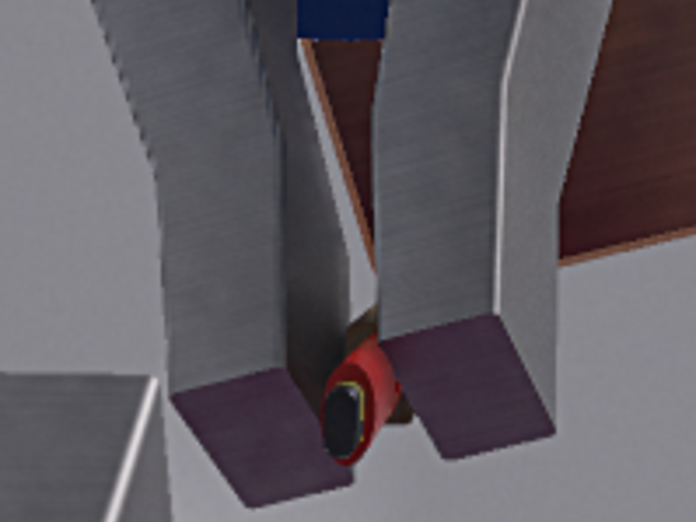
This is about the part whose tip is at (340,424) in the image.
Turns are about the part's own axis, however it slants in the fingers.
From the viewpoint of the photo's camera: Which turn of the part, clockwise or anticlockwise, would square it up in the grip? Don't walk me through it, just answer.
Anticlockwise
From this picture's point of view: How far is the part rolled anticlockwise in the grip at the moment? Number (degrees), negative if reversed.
-18
